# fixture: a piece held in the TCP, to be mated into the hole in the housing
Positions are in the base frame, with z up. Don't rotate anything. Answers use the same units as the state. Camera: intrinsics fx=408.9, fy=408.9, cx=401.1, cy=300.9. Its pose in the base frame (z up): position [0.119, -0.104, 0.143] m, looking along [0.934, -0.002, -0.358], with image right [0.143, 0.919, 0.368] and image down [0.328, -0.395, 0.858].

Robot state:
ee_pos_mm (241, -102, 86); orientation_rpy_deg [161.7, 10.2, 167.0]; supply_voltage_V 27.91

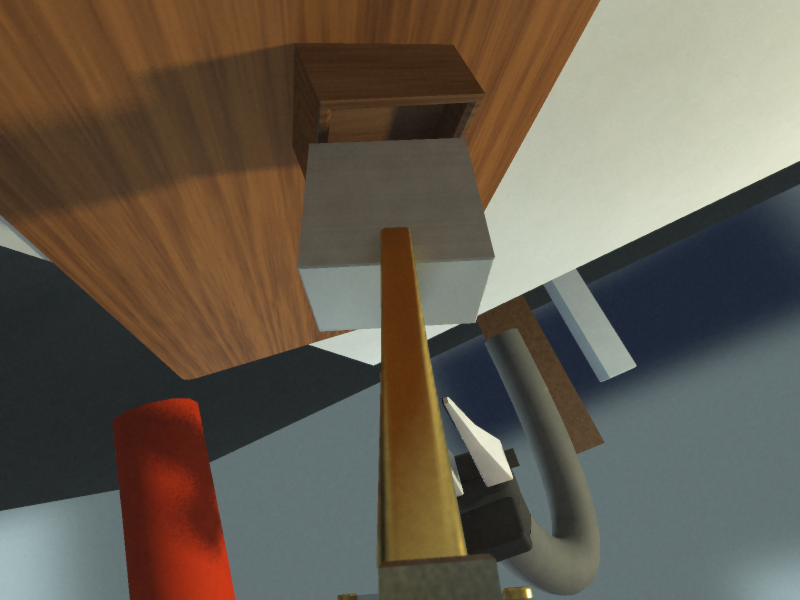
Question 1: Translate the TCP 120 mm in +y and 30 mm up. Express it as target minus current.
(0, 120, 30)
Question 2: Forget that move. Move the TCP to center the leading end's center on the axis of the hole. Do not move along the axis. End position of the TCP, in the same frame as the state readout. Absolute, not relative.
(242, -94, 86)
